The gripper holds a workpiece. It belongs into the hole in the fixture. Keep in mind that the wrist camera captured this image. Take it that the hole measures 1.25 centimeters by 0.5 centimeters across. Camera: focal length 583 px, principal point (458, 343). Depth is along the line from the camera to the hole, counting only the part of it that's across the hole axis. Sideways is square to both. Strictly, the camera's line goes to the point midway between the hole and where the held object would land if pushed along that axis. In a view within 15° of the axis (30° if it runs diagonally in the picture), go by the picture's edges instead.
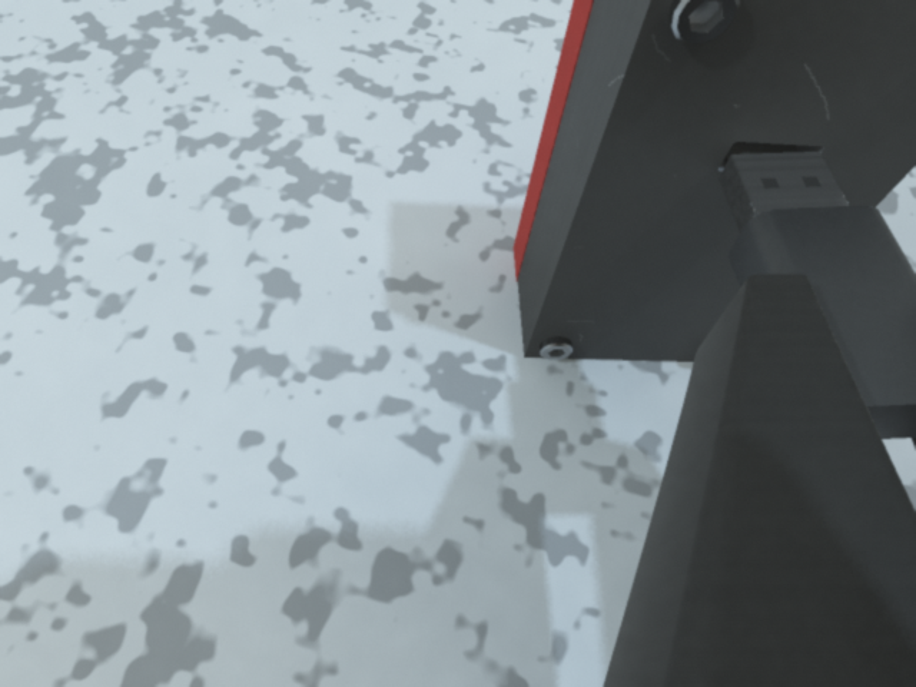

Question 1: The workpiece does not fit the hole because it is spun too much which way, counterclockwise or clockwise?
counterclockwise

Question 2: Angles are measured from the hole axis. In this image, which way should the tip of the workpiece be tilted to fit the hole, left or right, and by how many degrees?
Right, 2 degrees
